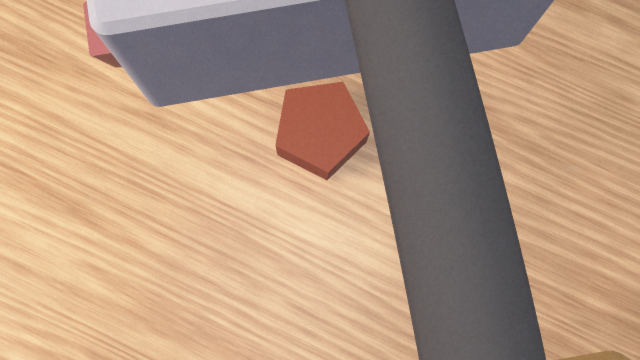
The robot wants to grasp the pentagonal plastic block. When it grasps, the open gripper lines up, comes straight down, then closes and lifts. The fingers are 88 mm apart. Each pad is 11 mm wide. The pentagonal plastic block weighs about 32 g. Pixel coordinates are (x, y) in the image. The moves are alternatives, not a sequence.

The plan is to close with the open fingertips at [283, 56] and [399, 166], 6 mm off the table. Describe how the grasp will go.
It's held firmly, and lifts cleanly.

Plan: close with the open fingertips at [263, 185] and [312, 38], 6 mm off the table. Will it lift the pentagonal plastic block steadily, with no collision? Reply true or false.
true

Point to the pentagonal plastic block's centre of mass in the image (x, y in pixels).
[320, 129]

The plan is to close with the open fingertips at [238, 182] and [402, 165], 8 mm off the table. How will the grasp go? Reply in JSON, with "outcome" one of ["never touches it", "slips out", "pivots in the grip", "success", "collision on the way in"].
{"outcome": "slips out"}

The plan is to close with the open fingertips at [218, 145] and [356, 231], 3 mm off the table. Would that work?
No

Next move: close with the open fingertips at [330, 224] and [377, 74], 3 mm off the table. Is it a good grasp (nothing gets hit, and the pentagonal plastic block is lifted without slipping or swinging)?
No.

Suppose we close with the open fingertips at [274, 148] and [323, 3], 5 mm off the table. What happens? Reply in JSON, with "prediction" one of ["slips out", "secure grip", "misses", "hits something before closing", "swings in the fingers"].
{"prediction": "hits something before closing"}

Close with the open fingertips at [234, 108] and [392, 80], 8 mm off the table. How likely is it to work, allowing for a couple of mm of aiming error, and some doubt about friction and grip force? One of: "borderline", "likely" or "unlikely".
likely

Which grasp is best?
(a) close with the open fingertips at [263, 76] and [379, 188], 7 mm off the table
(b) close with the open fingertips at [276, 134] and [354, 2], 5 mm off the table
(a)

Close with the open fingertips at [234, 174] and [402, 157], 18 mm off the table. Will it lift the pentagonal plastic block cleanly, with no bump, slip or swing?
No

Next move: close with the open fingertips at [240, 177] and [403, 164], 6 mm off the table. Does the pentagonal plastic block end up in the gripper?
No

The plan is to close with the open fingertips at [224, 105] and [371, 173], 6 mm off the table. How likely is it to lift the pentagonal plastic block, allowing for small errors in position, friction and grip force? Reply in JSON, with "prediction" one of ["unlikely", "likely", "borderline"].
{"prediction": "likely"}
